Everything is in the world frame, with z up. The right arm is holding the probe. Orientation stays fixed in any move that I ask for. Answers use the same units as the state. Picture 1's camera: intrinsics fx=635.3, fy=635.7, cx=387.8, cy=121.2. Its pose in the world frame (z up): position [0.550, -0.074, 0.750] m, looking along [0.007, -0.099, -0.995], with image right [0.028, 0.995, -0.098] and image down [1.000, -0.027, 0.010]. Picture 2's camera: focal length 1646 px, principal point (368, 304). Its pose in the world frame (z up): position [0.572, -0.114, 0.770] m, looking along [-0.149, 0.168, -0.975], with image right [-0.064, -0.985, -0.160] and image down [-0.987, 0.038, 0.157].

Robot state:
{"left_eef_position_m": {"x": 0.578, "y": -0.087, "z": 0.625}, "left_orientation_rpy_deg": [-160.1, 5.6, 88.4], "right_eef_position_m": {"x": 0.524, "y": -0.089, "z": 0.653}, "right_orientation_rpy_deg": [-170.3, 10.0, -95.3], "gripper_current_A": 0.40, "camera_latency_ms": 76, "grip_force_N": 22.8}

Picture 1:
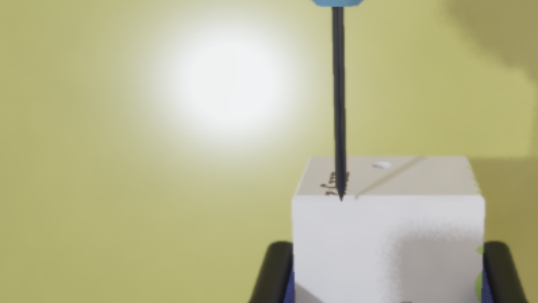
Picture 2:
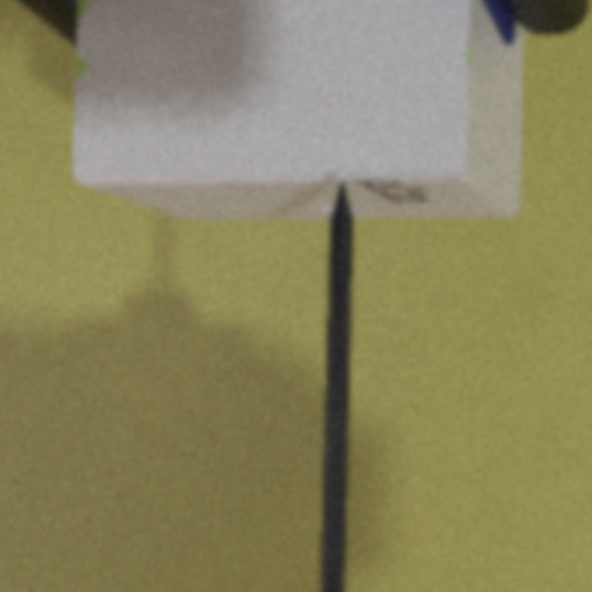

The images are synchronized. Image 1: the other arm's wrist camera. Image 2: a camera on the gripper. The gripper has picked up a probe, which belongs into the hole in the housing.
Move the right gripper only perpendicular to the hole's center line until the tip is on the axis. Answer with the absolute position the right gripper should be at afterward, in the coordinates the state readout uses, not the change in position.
{"x": 0.519, "y": -0.085, "z": 0.632}
